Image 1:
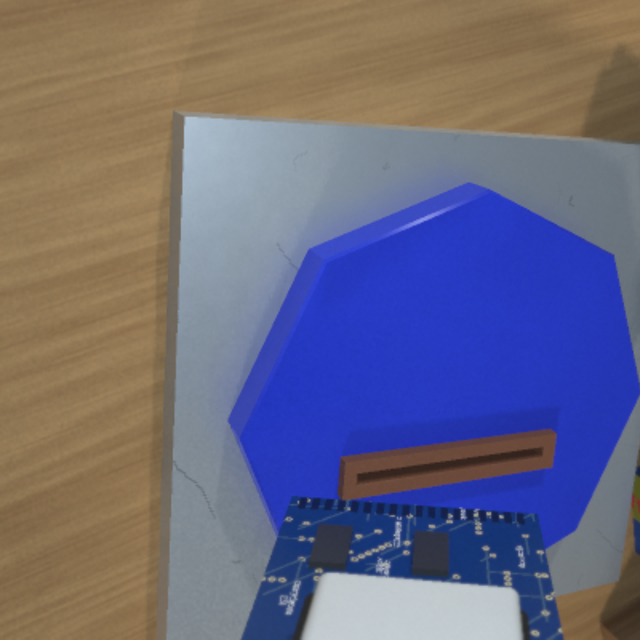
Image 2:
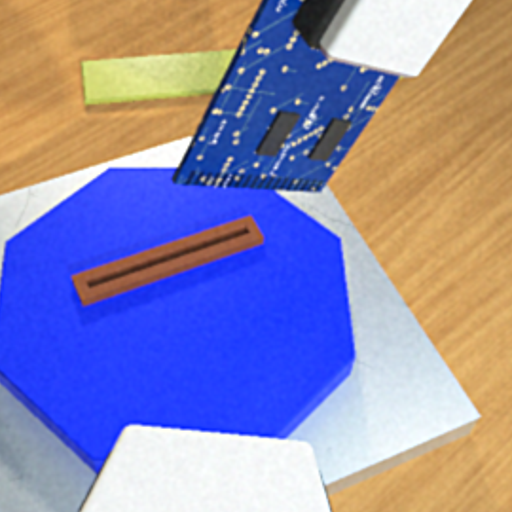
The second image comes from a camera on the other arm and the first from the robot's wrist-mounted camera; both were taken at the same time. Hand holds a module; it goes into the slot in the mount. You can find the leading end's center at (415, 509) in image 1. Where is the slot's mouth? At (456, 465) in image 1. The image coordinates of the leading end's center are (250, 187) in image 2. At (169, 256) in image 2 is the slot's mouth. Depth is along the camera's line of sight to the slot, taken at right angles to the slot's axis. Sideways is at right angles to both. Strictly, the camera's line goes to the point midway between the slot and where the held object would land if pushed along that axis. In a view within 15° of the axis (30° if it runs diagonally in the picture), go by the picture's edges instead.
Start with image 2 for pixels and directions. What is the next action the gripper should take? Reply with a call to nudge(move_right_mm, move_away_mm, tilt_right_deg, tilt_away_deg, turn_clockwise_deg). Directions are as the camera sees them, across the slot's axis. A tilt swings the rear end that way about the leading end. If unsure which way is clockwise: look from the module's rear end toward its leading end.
nudge(-17.9, -3.4, -25, -11, 0)
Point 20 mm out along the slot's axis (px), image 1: (511, 516)
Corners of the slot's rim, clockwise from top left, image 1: (358, 474), (544, 447), (543, 457), (357, 485)
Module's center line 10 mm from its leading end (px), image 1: (413, 541)
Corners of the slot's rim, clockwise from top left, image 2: (85, 280), (245, 226), (249, 232), (88, 287)
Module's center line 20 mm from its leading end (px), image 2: (296, 110)
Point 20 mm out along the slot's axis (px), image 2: (164, 196)
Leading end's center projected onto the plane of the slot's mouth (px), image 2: (247, 244)
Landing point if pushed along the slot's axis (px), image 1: (369, 458)
